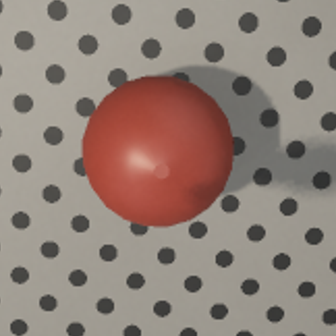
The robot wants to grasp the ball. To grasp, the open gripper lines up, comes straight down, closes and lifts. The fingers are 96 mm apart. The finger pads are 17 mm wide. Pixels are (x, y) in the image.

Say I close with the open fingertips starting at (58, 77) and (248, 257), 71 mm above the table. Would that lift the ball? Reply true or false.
false
